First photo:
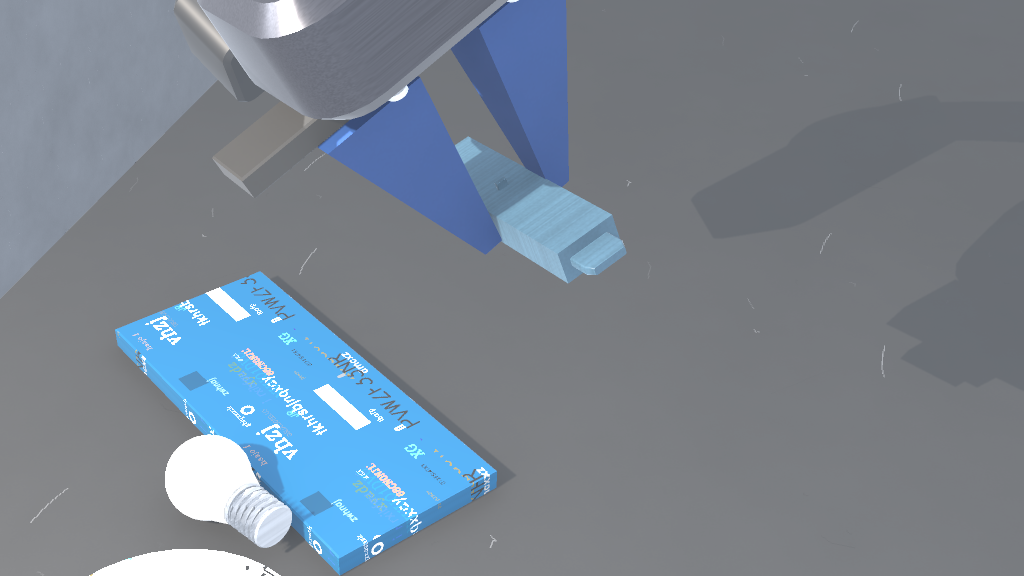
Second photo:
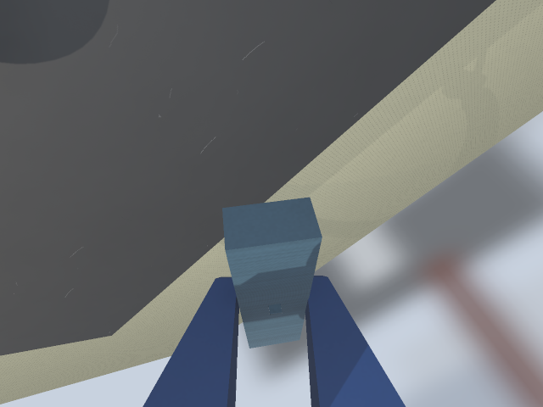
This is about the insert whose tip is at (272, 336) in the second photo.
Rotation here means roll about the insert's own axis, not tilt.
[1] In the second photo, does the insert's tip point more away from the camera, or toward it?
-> away
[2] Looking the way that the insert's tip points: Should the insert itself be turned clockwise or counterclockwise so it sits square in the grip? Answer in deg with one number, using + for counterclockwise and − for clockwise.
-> -8
